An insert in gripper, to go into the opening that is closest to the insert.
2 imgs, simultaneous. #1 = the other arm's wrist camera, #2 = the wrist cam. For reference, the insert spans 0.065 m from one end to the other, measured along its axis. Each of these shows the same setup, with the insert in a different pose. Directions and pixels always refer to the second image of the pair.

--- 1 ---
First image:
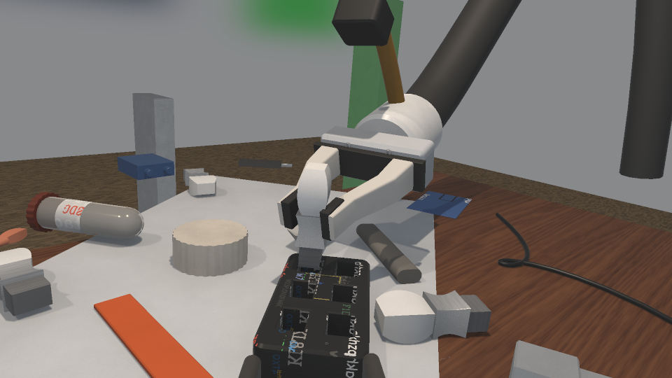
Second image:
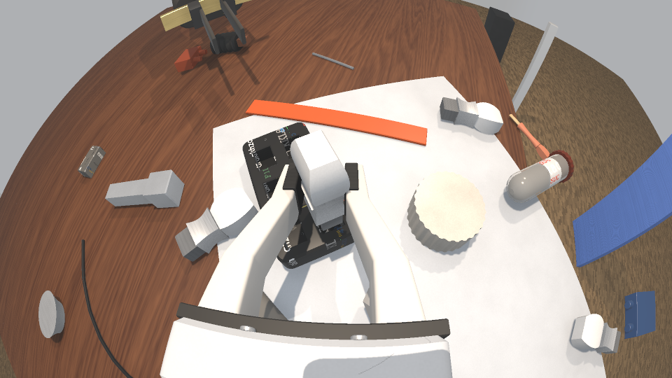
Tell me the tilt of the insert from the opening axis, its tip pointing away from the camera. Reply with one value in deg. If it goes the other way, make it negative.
0
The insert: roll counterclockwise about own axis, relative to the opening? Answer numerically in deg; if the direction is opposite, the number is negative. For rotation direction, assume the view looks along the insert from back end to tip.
0
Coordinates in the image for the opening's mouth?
(327, 215)
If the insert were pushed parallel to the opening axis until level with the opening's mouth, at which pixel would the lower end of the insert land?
(327, 216)
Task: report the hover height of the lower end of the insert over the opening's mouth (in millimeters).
2.2

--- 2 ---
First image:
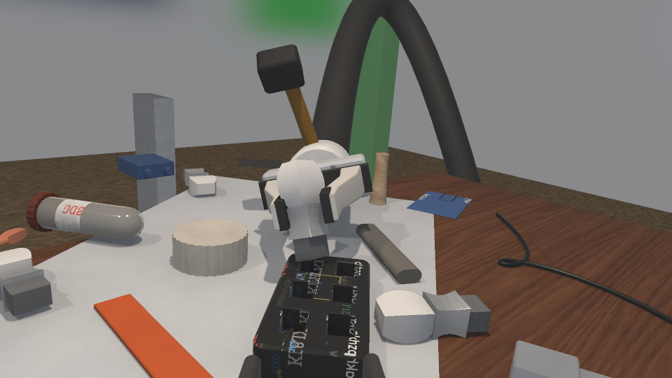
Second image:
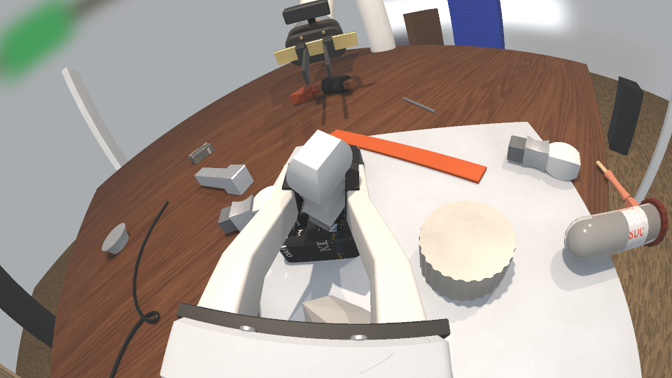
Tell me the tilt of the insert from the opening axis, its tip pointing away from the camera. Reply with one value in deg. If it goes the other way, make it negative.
24
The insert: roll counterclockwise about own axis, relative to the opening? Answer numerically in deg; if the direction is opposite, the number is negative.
-30
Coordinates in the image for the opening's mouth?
(332, 219)
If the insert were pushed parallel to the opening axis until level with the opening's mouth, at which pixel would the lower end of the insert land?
(329, 219)
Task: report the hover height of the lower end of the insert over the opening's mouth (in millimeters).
4.8

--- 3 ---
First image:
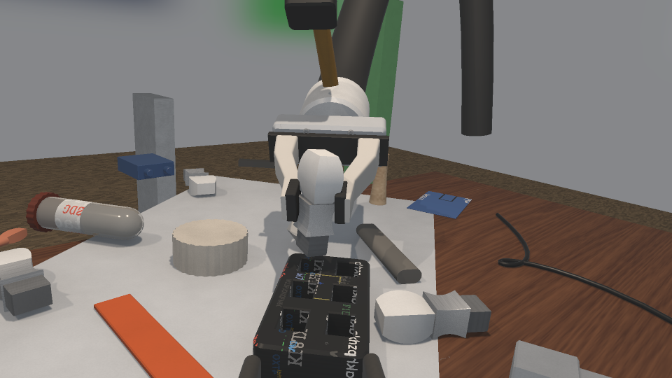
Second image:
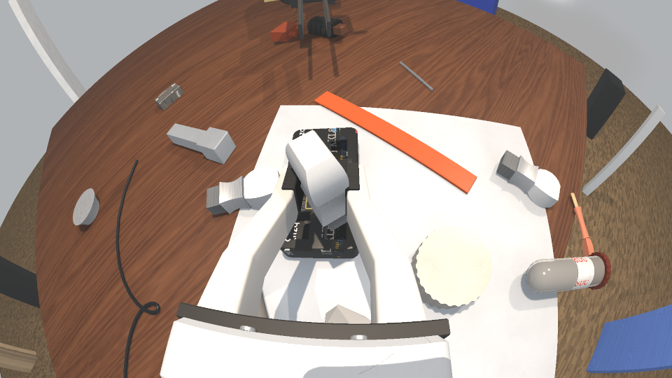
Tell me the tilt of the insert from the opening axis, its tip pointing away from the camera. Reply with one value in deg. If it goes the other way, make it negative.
-1
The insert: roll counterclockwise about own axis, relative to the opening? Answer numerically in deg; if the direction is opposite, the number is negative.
32
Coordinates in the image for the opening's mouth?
(335, 224)
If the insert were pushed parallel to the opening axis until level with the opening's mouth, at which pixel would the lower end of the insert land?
(334, 221)
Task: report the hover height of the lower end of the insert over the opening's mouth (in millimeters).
11.5

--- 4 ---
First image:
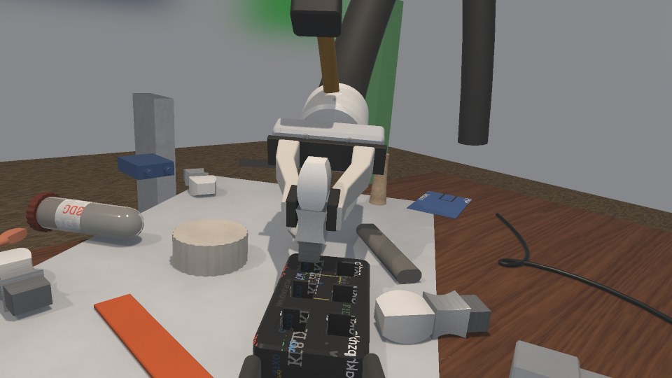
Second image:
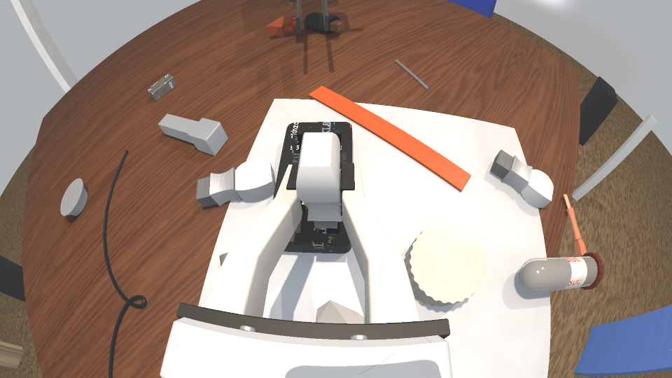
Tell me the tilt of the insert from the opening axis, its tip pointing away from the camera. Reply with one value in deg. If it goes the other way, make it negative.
0
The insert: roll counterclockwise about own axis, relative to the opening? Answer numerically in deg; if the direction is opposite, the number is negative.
0
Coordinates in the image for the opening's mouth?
(327, 218)
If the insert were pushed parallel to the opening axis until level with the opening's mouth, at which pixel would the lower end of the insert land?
(327, 218)
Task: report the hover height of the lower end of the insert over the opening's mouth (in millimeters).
6.1

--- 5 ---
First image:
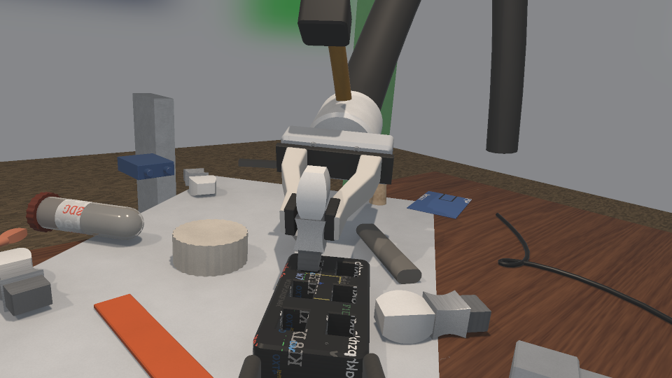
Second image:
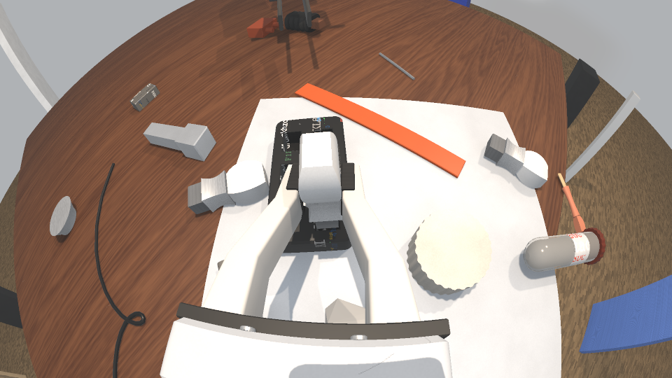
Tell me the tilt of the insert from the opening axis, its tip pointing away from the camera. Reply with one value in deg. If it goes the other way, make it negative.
0
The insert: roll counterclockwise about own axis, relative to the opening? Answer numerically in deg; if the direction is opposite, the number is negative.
0
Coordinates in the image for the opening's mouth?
(326, 214)
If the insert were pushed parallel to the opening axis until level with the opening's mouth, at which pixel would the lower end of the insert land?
(327, 214)
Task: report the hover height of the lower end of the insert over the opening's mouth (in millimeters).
0.2

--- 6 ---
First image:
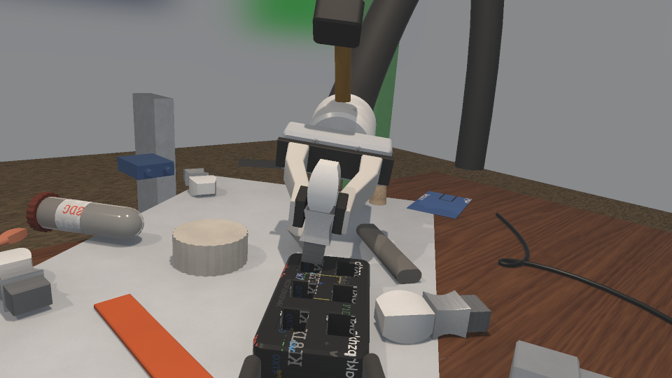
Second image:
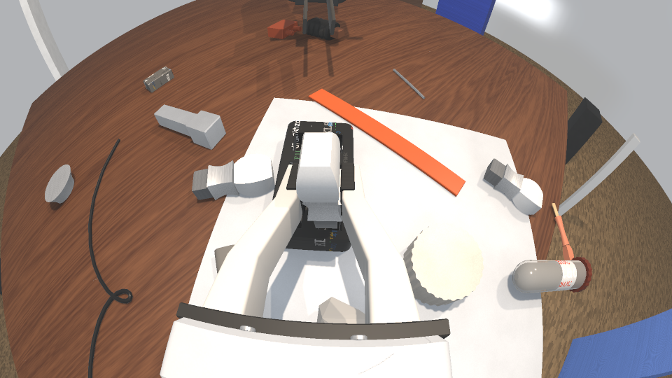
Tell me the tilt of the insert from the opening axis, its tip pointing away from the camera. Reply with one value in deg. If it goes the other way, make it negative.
3
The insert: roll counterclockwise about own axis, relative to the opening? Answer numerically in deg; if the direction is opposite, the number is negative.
0
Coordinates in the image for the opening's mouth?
(329, 215)
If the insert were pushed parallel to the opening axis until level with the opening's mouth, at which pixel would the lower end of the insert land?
(327, 217)
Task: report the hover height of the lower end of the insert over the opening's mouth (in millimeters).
4.3
